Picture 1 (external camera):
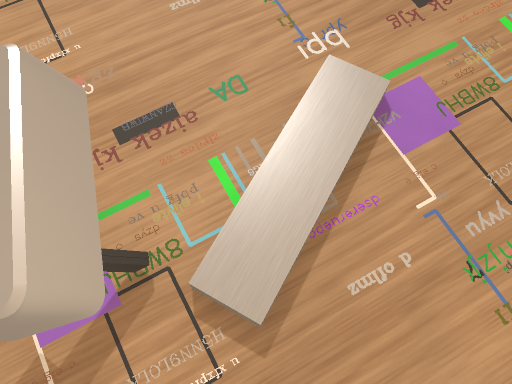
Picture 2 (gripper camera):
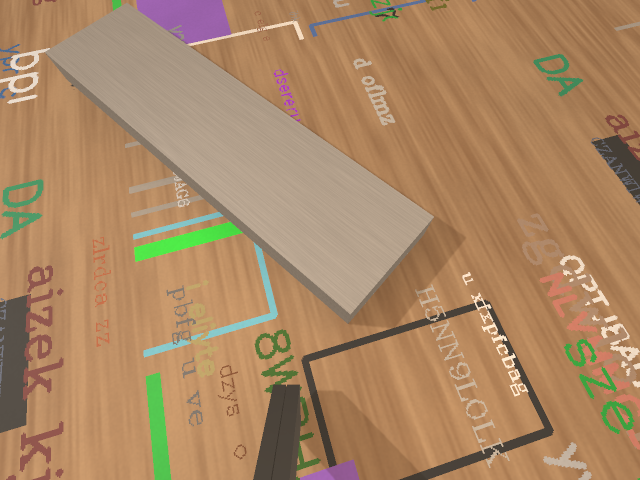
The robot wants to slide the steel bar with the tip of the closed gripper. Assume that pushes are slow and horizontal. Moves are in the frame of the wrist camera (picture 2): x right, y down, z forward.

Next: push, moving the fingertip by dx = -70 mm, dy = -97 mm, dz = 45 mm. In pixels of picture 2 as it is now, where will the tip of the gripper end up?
[111, 88]

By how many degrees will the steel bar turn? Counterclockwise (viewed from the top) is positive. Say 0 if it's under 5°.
-7
